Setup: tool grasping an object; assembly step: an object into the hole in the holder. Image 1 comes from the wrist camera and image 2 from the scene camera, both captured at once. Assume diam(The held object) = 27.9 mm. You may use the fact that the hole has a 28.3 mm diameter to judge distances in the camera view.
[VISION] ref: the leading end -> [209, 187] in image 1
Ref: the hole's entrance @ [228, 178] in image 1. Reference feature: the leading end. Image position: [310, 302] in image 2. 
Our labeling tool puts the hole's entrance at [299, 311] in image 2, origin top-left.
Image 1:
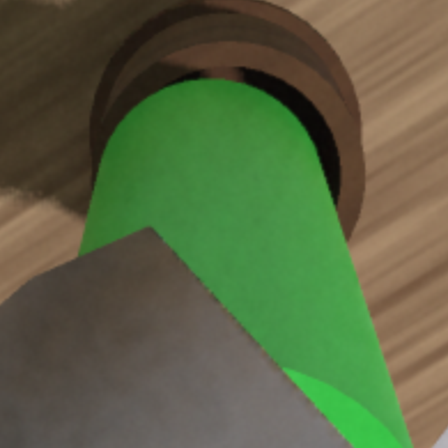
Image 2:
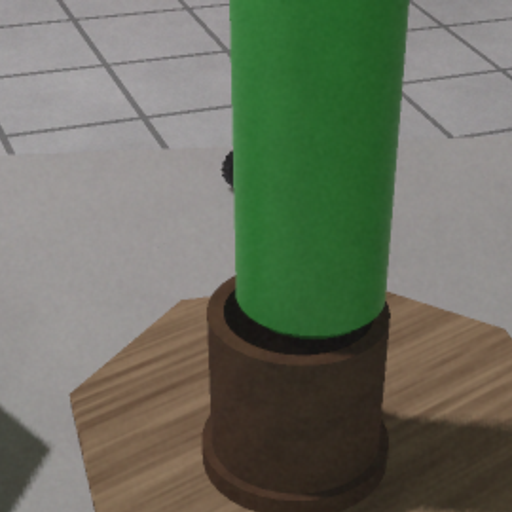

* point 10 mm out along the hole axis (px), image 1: [229, 194]
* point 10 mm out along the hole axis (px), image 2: [300, 264]
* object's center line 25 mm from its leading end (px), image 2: [314, 180]
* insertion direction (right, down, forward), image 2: [-0.06, 0.75, 0.66]
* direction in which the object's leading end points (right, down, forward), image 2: [-0.06, 0.75, 0.66]
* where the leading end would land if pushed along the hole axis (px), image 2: [310, 307]
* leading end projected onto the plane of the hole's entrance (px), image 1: [209, 185]

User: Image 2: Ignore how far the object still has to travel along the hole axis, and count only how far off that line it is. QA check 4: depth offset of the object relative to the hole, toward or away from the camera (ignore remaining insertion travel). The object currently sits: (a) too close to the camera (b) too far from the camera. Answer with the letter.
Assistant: b

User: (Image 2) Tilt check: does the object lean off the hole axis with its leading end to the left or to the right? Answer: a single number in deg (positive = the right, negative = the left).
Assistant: 0

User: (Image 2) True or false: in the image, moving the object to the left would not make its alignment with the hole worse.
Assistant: True

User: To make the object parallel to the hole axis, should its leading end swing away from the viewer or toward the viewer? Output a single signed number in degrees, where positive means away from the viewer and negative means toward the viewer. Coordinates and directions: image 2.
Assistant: 0

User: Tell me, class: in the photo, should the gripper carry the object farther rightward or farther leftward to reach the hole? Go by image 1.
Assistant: It should carry it farther rightward.

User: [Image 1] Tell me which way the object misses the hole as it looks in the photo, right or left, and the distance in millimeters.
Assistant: Left, 2.3 millimeters
